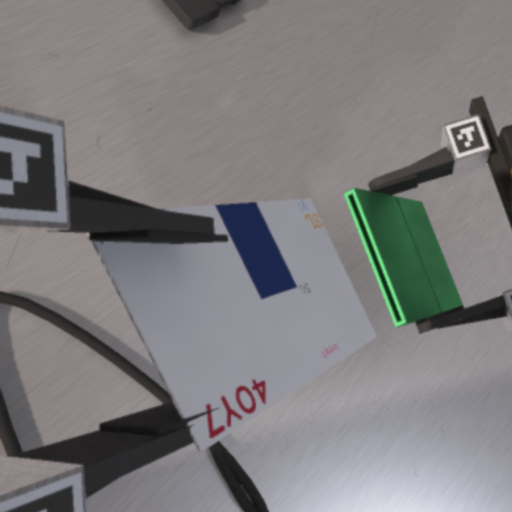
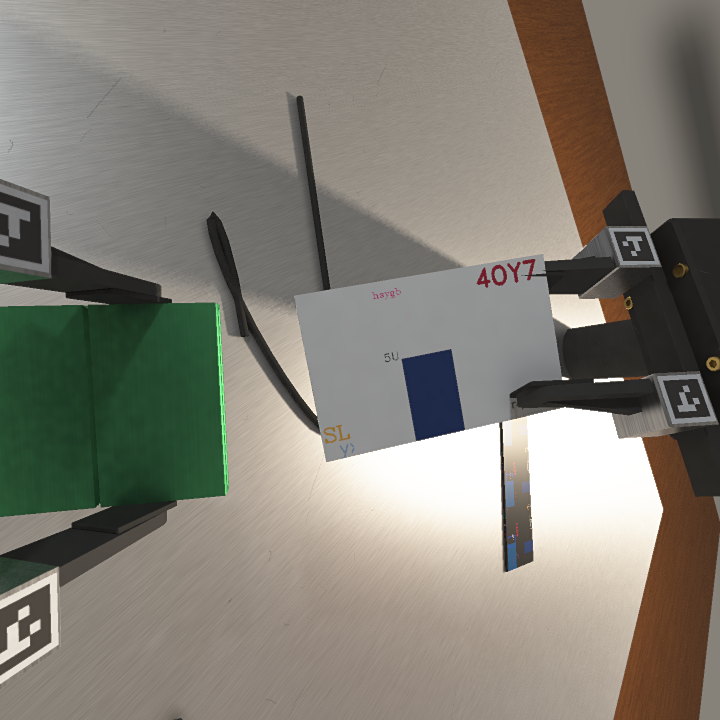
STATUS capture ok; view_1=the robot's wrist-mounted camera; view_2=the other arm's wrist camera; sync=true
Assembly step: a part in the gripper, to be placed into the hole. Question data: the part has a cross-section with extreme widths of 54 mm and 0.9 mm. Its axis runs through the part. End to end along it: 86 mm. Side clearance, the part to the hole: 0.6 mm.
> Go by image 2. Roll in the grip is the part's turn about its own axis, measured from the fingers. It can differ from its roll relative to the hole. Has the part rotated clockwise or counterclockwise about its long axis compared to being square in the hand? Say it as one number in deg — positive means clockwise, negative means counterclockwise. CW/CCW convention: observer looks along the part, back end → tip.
-22
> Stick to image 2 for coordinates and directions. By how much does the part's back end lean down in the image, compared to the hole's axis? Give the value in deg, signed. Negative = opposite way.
-8
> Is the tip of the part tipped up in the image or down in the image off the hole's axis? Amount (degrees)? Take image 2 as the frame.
down, 8°
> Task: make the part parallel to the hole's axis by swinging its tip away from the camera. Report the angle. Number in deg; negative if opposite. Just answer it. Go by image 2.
-2
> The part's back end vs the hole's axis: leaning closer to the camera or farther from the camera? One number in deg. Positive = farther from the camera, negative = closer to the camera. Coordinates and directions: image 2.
-2
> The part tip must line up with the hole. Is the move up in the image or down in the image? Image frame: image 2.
down
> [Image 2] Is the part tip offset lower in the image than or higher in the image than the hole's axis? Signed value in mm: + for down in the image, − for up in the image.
-4
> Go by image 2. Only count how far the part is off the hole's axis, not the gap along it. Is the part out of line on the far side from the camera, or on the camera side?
On the camera side, 2 mm.
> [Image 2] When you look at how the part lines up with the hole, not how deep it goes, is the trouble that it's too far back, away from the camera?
No
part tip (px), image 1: (343, 268)
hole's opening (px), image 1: (374, 257)
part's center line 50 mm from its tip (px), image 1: (253, 298)
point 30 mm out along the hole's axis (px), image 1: (331, 258)
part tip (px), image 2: (310, 380)
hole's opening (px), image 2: (223, 398)
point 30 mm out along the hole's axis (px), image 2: (320, 393)
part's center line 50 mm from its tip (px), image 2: (457, 350)
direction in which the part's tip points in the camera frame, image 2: [-0.97, 0.19, -0.15]
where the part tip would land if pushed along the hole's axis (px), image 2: (222, 384)
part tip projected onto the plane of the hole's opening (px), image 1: (380, 266)
